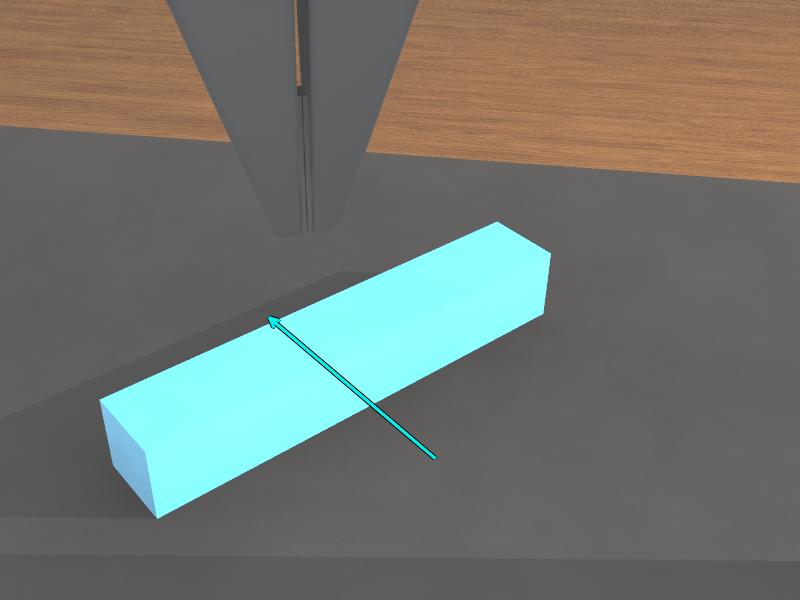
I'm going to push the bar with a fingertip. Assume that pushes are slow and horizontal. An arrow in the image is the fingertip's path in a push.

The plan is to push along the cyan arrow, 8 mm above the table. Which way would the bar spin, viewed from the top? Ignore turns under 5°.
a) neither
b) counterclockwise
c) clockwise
c
